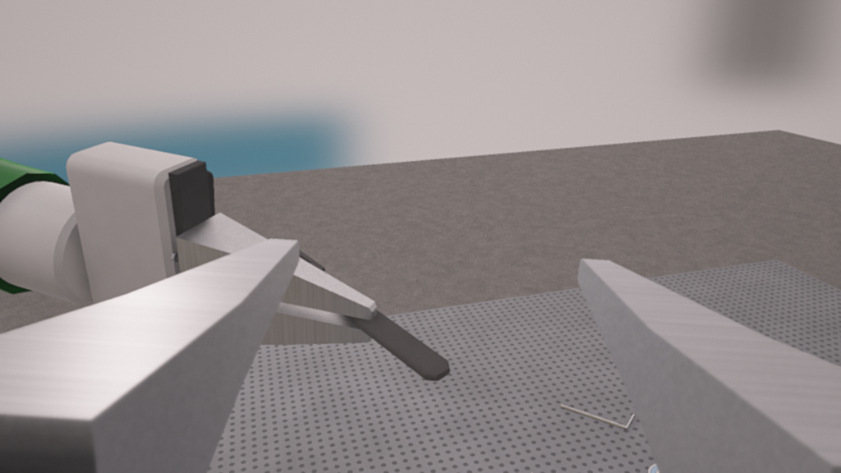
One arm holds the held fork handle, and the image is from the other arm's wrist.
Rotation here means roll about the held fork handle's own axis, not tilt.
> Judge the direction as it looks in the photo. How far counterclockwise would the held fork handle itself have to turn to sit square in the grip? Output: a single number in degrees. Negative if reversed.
-8
